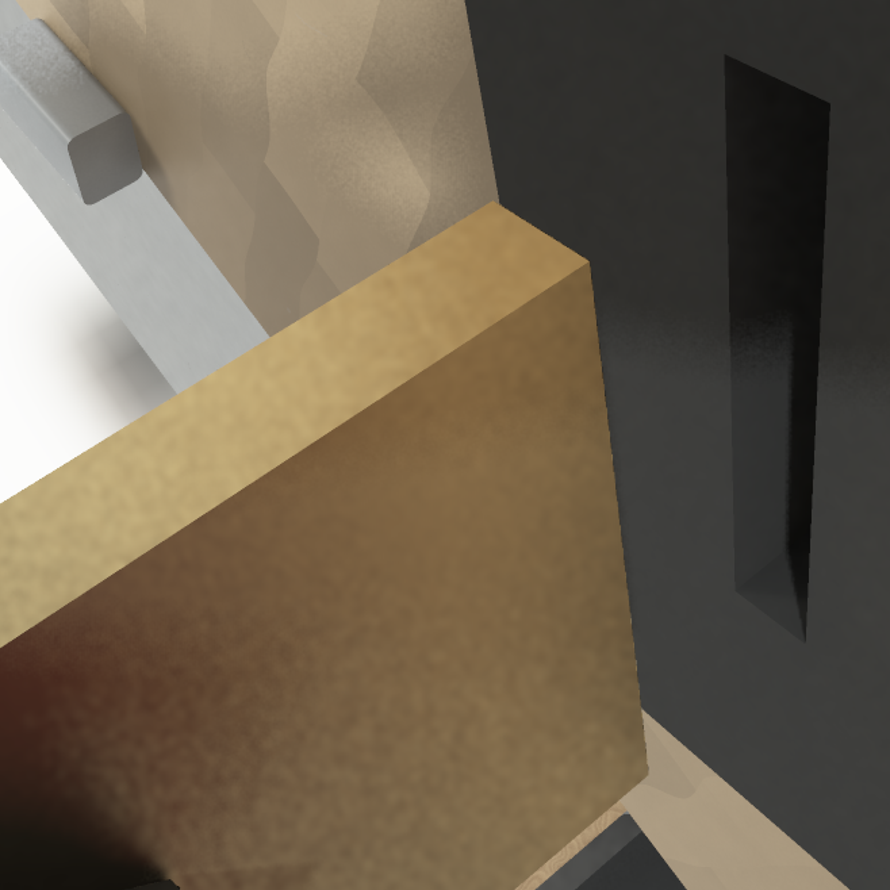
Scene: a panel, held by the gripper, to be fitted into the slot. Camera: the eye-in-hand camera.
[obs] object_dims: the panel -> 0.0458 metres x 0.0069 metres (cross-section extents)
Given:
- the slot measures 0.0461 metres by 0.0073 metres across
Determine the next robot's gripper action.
It's lined up and straight, so slide it straight in.
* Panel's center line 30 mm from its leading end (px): [156, 865]
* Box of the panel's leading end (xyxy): [496, 198, 650, 773]
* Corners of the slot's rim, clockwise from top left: [724, 53], [830, 103], [805, 644], [734, 590]
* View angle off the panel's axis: 68°
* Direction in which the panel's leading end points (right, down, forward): [0.75, -0.55, 0.36]
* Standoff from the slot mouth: 15.8 mm
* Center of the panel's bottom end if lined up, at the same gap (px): [588, 540]
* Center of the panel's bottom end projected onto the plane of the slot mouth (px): [772, 400]
